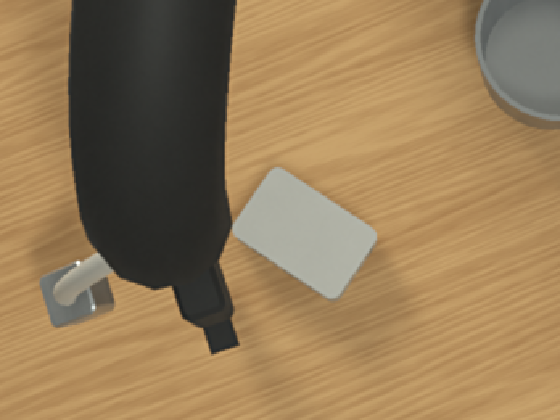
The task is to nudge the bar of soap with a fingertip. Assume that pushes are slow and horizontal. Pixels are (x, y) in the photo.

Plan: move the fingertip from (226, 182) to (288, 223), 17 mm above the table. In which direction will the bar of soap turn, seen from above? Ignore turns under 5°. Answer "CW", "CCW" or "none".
none
